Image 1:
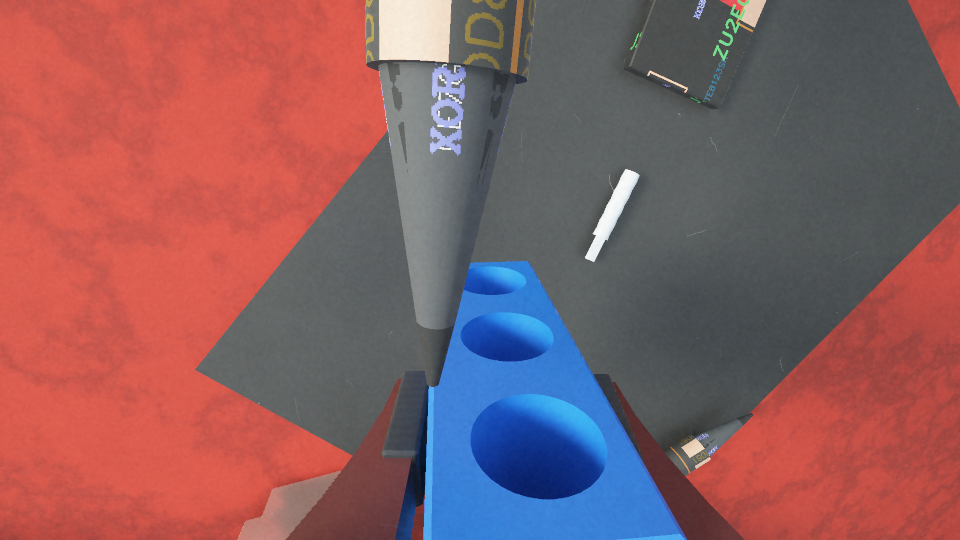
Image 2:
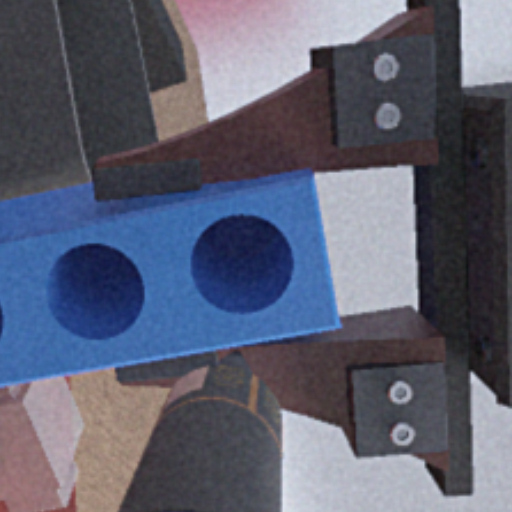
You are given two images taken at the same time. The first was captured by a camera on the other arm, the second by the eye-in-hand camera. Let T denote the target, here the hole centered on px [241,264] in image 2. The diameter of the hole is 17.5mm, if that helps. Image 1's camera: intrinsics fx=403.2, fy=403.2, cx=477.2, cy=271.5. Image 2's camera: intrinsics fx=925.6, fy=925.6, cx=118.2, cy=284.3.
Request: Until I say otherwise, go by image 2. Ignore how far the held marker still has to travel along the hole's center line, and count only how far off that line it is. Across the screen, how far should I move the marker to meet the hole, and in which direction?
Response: 1.5 mm to the right
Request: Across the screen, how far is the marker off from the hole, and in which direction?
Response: 1.5 mm to the left
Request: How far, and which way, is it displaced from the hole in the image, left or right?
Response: 1.5 mm left
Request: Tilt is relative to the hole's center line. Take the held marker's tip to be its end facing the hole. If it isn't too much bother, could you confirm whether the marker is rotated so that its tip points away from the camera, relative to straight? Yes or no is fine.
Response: Yes
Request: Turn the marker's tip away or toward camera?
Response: toward
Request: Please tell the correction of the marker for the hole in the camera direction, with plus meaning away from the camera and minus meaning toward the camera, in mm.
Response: -13.7 mm
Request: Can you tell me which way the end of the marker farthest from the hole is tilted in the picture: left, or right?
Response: Left
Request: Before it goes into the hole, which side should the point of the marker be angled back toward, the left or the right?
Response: It should be angled back toward the left.
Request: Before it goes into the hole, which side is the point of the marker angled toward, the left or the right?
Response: It's angled toward the right.
